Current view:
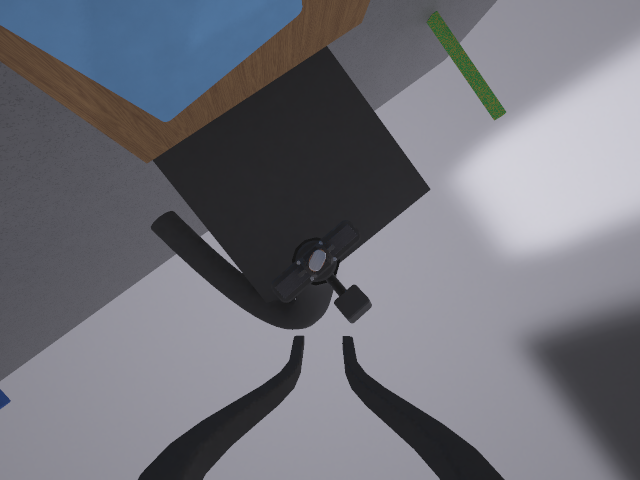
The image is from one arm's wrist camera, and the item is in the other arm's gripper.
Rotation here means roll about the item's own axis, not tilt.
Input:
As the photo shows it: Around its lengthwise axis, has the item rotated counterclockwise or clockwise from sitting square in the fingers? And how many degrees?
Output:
24° counterclockwise

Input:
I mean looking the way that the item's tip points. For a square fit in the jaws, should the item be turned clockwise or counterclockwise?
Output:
counterclockwise

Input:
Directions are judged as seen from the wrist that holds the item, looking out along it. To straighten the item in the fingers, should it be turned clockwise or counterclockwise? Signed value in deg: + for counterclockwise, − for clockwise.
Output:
24
